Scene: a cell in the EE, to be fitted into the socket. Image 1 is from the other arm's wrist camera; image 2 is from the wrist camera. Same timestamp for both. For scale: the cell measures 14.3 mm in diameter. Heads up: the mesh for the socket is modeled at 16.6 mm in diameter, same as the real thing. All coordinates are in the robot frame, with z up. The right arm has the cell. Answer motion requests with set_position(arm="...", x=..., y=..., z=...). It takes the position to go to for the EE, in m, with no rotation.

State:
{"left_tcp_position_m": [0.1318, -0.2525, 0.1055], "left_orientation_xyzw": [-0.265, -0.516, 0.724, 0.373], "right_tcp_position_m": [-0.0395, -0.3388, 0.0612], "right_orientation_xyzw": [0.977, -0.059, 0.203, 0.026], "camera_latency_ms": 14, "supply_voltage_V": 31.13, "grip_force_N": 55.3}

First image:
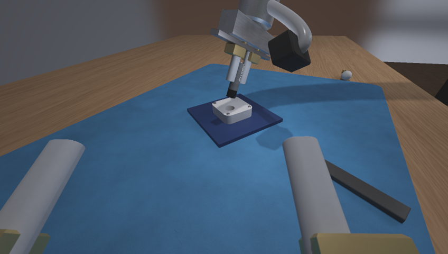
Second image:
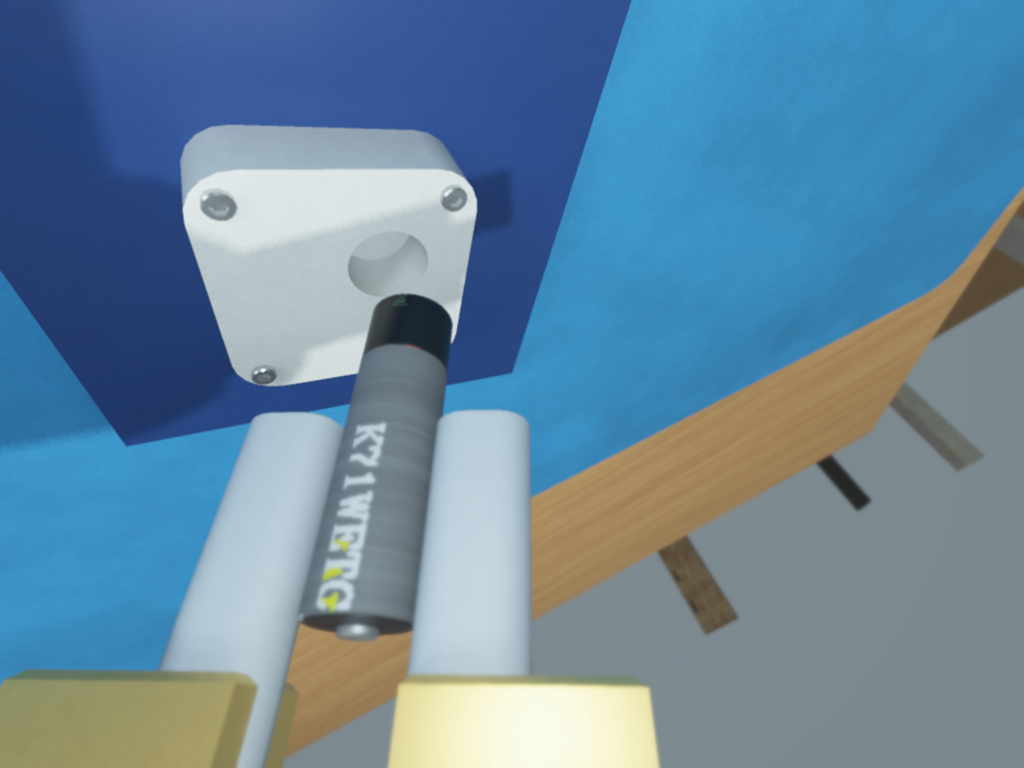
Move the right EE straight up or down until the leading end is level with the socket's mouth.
set_position(arm="right", x=-0.0395, y=-0.3388, z=0.0418)

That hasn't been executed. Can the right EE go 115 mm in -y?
set_position(arm="right", x=-0.0395, y=-0.4538, z=0.0612)
